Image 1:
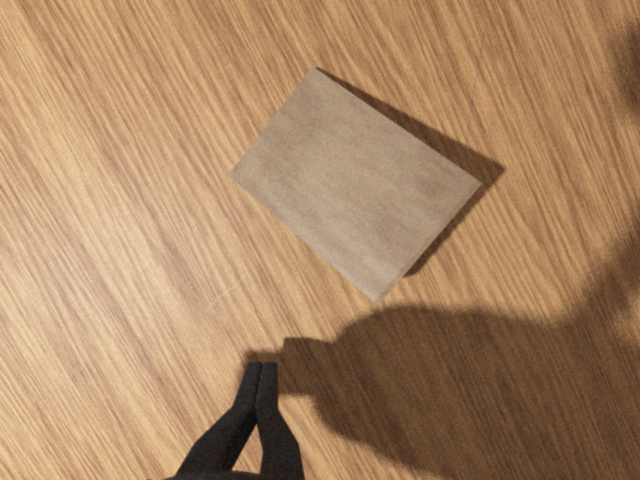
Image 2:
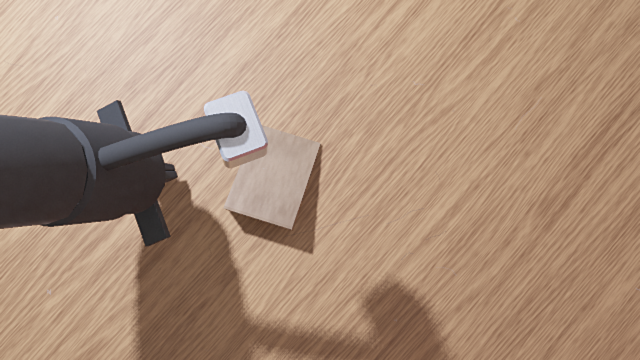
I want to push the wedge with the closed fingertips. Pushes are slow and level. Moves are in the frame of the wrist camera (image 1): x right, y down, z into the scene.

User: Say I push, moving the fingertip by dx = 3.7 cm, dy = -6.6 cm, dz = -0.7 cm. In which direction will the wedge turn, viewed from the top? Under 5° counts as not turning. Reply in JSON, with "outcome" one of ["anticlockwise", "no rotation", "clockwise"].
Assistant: {"outcome": "no rotation"}

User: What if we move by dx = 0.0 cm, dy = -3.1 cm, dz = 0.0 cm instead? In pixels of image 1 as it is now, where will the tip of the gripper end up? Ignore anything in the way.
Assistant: [262, 294]
